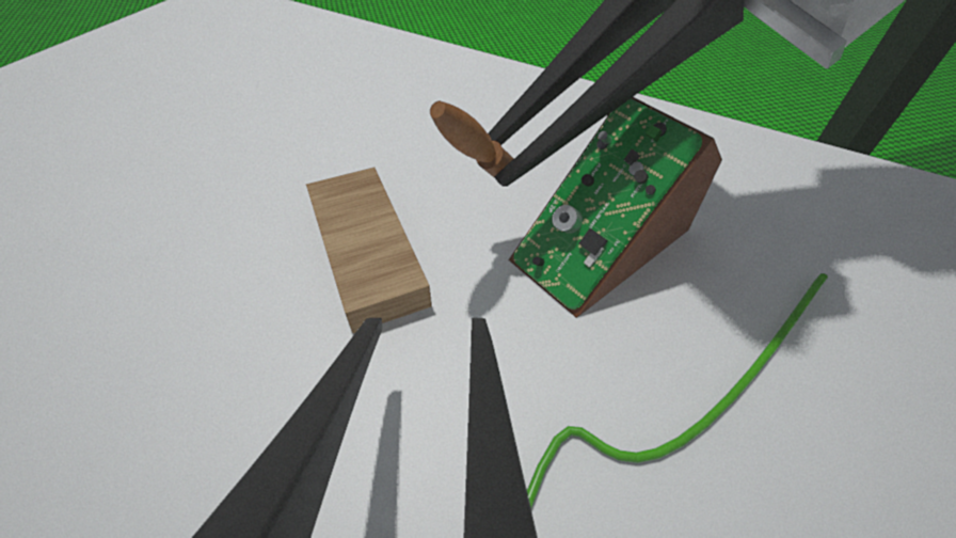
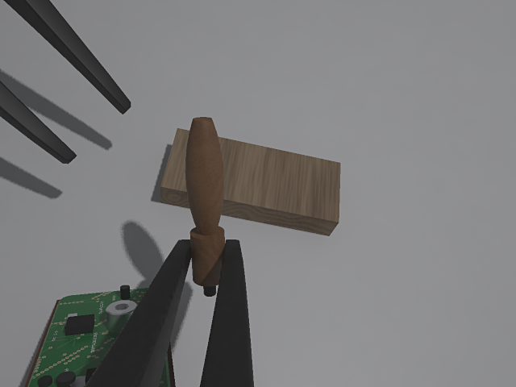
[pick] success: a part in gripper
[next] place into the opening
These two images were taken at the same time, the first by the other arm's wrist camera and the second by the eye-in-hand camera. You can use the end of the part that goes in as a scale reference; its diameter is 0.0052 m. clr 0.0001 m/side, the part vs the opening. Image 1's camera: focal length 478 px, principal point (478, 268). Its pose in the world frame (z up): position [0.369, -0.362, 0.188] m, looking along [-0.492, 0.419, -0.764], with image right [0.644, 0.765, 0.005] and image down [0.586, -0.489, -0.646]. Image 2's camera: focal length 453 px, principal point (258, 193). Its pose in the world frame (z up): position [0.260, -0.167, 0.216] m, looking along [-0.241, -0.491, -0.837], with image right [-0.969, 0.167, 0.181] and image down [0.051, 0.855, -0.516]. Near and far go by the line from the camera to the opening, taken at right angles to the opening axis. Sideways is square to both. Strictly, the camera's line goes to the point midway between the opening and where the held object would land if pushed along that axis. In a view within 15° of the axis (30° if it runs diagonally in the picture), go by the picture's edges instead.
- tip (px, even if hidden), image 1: (513, 176)
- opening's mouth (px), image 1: (564, 217)
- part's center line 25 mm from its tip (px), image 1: (491, 157)
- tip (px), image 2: (209, 293)
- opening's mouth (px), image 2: (121, 306)
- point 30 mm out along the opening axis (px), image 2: (116, 234)
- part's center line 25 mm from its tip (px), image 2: (207, 238)
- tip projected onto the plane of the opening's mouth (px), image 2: (210, 299)
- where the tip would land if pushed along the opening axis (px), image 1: (515, 177)
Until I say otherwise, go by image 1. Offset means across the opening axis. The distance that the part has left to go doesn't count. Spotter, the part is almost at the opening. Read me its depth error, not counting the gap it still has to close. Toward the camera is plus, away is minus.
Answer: -34 mm
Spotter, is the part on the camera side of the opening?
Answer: No
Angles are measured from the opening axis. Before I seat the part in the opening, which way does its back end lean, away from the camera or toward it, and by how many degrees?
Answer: Toward the camera, by 3 degrees.
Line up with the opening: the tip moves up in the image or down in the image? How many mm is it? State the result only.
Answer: 6 mm down
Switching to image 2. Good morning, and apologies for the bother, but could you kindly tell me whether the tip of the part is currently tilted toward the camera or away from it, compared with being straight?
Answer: Away
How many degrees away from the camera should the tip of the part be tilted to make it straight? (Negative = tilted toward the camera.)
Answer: -7°
